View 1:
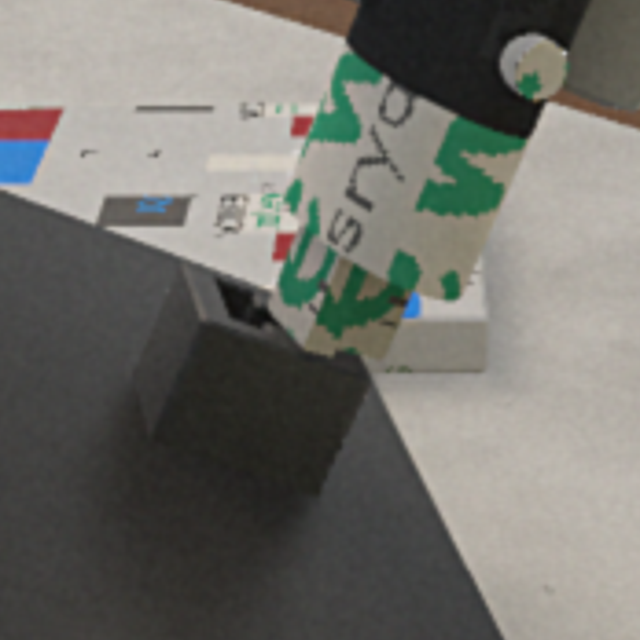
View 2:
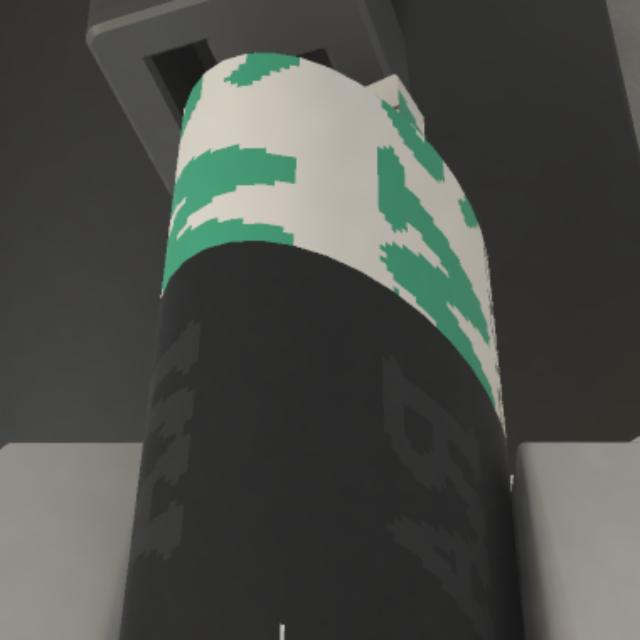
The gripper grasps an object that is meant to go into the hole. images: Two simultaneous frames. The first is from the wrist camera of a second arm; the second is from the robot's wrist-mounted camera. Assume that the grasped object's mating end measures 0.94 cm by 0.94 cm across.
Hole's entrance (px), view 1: (277, 317)
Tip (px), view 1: (330, 341)
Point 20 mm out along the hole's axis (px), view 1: (373, 107)
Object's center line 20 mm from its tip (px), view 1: (419, 126)
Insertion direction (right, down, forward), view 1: [-0.40, 0.82, 0.41]
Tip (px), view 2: (342, 121)
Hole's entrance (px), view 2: (258, 100)
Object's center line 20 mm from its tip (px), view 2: (342, 359)
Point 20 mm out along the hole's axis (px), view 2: (260, 341)
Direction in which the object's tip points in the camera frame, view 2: [0.00, -0.71, 0.70]
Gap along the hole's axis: 0 mm
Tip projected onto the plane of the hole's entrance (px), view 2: (342, 116)
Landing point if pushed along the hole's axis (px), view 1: (328, 346)
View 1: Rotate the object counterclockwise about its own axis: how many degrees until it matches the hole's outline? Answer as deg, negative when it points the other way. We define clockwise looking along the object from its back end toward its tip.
-11
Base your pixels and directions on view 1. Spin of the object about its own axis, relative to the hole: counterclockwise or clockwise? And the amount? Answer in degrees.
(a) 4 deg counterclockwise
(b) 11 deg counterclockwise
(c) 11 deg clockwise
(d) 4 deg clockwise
b
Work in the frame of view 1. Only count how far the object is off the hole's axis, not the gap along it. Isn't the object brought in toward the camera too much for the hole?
Yes
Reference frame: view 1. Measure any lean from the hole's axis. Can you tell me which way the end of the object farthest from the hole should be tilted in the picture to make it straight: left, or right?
Right
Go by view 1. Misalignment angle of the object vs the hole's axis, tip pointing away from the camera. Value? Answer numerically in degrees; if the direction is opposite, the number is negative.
-1
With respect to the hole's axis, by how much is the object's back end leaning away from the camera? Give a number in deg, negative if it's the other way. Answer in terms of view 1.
1
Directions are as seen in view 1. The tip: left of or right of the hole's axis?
Right
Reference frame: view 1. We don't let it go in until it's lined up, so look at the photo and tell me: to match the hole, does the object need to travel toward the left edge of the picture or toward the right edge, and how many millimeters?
Toward the left edge, 5 mm
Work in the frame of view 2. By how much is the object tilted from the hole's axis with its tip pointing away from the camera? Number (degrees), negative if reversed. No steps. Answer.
1
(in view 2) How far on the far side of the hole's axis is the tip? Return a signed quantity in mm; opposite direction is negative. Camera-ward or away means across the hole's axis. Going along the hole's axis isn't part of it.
2
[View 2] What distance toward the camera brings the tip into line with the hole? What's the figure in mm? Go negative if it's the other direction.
2
